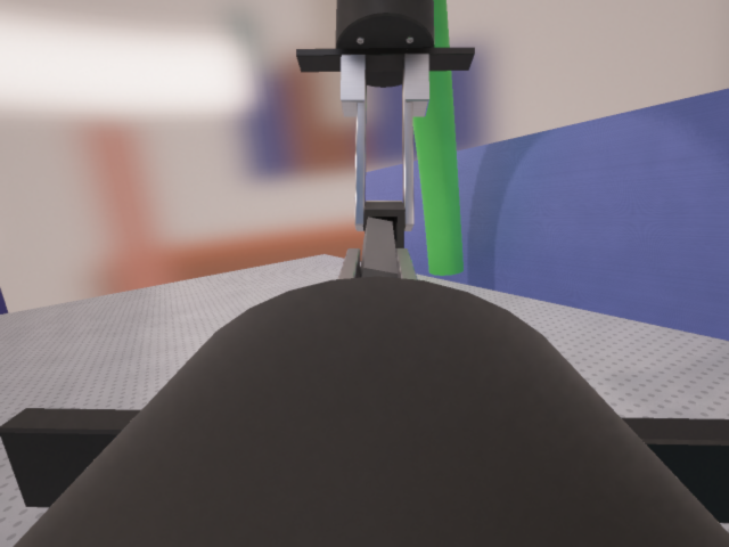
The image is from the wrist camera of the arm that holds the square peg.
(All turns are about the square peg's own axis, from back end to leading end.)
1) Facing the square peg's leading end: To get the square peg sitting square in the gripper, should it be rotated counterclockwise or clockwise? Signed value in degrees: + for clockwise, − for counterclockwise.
11
